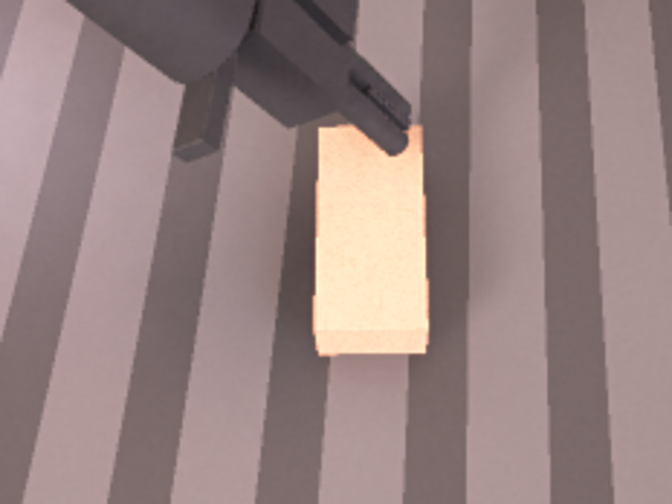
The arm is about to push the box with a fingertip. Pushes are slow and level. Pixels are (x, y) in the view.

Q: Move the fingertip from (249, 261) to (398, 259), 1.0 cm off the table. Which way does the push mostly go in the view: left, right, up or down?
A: right

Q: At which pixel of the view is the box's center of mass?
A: (371, 237)

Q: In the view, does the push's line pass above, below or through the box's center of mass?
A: Below it

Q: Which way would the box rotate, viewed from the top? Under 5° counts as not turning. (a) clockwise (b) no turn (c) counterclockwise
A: c
